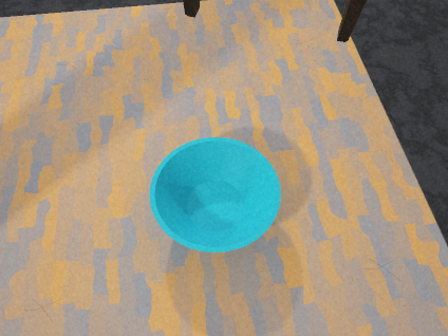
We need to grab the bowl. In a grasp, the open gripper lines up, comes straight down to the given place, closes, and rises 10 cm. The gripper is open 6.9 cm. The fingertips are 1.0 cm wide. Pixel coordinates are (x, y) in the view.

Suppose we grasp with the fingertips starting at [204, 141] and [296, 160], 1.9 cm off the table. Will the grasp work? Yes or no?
No
